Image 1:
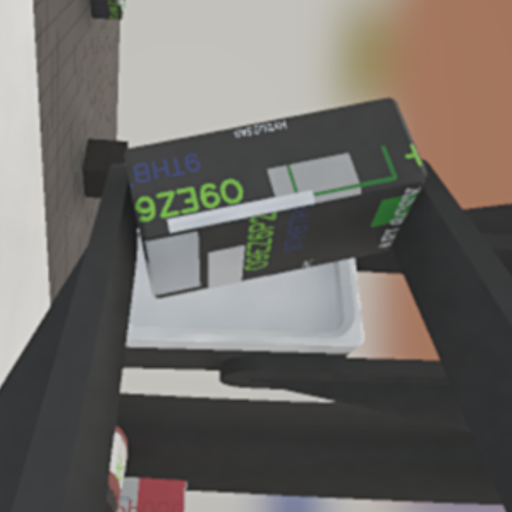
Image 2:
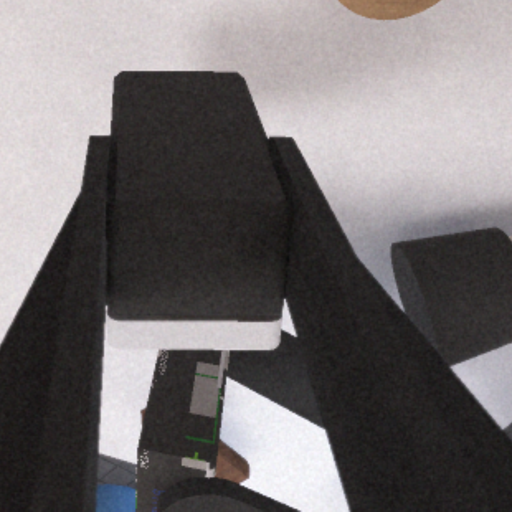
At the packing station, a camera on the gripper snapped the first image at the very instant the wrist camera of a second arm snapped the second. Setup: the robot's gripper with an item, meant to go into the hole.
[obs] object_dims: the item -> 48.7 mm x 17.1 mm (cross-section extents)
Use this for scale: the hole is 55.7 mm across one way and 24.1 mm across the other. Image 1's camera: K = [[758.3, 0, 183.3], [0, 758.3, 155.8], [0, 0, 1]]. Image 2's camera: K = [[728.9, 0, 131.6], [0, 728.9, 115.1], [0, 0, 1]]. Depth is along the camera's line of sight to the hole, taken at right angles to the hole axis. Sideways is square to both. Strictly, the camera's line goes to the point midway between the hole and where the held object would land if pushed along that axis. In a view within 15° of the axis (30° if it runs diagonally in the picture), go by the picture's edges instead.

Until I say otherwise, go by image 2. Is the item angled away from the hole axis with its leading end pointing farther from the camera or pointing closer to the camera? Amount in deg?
Closer, 9°

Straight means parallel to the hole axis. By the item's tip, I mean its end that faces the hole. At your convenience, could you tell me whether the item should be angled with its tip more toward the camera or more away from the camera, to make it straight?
Away

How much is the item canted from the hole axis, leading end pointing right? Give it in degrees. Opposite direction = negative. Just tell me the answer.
1

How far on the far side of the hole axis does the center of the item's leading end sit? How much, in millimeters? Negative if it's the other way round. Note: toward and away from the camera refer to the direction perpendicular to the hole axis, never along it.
0.5

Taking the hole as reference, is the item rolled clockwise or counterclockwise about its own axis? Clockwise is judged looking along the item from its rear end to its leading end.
Counterclockwise

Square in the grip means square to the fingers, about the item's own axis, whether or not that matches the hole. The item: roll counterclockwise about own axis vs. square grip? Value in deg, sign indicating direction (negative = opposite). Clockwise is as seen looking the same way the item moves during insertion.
12
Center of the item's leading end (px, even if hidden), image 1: (262, 238)
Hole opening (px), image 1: (233, 278)
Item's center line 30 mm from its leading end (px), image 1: (272, 168)
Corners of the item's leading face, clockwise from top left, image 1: (143, 228), (360, 183), (384, 248), (157, 296)
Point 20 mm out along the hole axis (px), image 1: (249, 247)
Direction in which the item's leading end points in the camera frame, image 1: [0.03, 0.49, 0.87]
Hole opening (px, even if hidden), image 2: (182, 249)
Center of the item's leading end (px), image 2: (191, 365)
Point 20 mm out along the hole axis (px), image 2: (179, 322)
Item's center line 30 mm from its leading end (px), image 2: (184, 440)
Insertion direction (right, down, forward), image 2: [0.01, -0.91, -0.41]
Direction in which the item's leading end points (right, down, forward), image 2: [0.02, -0.84, -0.55]
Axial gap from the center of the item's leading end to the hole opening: 33.3 mm
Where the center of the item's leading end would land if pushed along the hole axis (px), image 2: (197, 249)
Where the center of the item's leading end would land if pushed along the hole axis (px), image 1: (233, 291)

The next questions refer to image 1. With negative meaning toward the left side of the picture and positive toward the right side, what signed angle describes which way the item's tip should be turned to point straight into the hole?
-8°

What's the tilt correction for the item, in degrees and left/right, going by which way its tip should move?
8° left
